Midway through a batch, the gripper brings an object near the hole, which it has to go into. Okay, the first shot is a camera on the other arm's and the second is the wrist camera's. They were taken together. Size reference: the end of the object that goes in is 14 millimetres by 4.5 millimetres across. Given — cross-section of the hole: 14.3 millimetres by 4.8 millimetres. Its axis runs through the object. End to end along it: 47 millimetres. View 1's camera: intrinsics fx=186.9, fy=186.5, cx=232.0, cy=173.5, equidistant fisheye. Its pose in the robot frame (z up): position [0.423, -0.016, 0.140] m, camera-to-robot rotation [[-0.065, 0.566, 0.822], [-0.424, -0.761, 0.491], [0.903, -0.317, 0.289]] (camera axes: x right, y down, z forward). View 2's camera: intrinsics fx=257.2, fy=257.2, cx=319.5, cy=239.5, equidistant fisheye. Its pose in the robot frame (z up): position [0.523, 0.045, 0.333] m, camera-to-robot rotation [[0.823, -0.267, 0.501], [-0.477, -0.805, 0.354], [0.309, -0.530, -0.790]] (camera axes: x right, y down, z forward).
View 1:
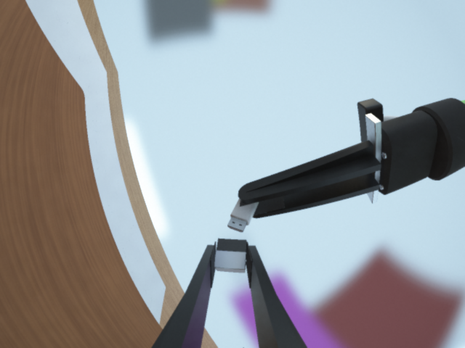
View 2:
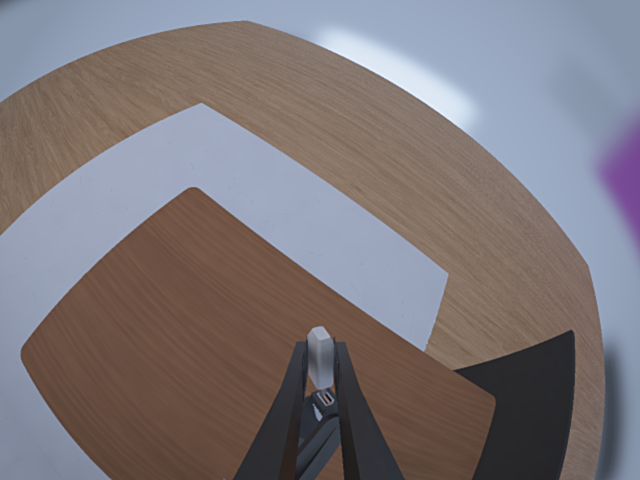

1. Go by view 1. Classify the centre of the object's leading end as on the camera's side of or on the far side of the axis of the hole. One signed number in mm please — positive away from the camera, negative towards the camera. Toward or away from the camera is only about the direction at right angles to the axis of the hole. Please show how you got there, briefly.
View 1: tip at [235, 229], hole at [232, 242]
View 2: tip at [320, 387], hole at [325, 397]
Let g be the gap along the axis, d the offset away from view 1's camera, and s the offset to the right in view 1
s ≈ 0.7 mm
In view 1 it looks 10.8 mm out along the axis: 0.93 g - 0.36 d = 10.8
In view 2 it looks -2.4 mm across the axis (right is positive): 0.92 d + 0.4 s = -2.4
Solving: g = 10.5 mm, d = -2.9 mm
So: -2.9
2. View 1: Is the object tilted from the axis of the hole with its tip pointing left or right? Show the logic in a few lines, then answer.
Tip at [235, 229]
20 mm back along its center line: [244, 210]
If it were straight, that would be at [237, 208]
The difference has a component of 7.3 px right
At about 1.15 px/mm, that's 7.3 / 1.15 = 6.3 mm
Its back end leans asin(6.3 / 20) = 18° that way, so its tip points left
So: left
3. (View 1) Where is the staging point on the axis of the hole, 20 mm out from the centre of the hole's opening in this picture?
[235, 220]
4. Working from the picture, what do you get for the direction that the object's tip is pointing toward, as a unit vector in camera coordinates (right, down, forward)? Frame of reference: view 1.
[-0.41, 0.68, -0.61]
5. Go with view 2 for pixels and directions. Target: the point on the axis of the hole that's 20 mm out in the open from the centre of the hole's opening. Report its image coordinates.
[321, 373]
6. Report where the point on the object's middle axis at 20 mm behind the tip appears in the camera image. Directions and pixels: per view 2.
[320, 367]
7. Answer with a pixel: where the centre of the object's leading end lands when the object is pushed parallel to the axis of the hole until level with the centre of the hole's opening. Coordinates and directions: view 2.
[322, 399]
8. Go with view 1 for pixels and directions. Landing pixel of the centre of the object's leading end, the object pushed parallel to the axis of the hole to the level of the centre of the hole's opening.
[233, 240]
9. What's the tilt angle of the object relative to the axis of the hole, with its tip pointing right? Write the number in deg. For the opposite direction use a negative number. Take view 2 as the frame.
-7
